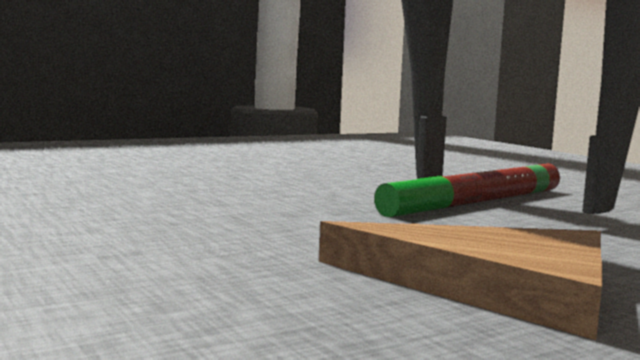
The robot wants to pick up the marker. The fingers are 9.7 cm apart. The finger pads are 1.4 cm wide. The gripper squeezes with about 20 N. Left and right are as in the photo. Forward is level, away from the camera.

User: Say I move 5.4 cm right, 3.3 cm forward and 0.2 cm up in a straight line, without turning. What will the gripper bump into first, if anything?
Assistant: Nothing
